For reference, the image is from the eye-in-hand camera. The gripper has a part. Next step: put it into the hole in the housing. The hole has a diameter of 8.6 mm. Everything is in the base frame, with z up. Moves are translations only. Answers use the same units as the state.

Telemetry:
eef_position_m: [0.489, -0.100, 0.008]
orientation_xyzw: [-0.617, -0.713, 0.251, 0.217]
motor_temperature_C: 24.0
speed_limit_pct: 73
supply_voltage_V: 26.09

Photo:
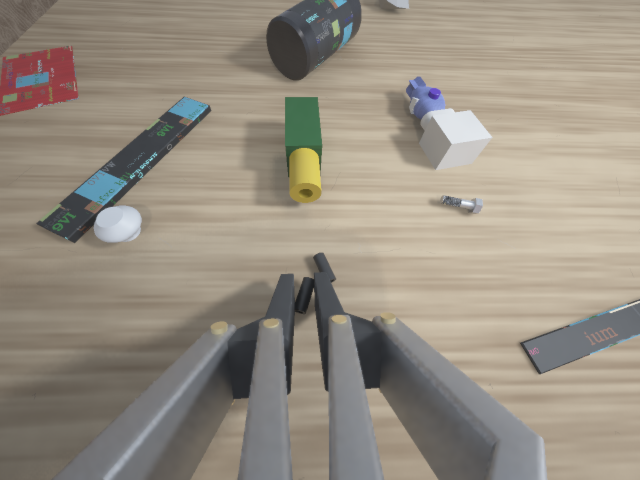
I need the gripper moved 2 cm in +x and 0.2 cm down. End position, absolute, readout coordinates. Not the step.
[0.509, -0.100, 0.006]
